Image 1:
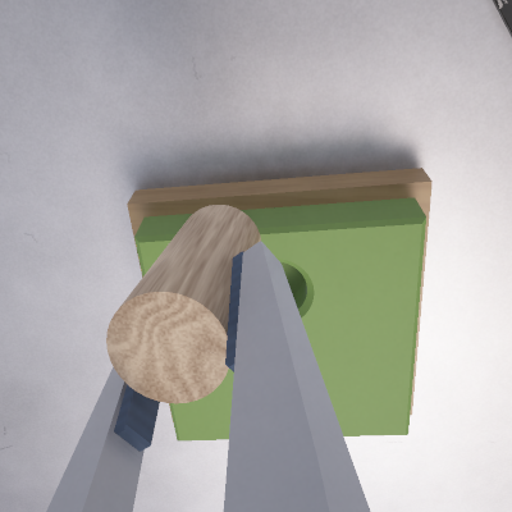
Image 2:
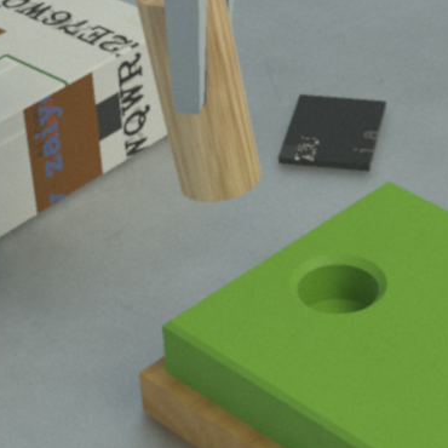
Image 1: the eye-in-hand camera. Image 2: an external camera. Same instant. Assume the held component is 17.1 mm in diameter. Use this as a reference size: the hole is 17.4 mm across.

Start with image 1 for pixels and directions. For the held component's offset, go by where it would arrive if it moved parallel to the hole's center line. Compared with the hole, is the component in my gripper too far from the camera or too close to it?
It's too close to the camera.
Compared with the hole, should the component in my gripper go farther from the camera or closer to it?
It should go farther from the camera.
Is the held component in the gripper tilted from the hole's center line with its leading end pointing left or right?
Right
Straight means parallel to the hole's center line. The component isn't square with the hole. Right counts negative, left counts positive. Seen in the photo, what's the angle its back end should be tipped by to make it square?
-5°
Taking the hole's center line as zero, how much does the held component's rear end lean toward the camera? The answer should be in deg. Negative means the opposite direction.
7
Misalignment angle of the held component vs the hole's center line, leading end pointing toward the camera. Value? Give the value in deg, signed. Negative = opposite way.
-7
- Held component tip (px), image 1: (220, 245)
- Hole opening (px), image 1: (273, 294)
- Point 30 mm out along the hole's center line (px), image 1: (274, 367)
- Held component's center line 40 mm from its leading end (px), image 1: (175, 334)
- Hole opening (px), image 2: (338, 283)
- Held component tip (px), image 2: (220, 179)
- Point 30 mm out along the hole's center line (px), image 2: (337, 163)
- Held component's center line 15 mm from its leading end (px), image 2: (206, 117)
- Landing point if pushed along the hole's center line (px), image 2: (224, 256)
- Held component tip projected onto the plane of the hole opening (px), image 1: (227, 208)
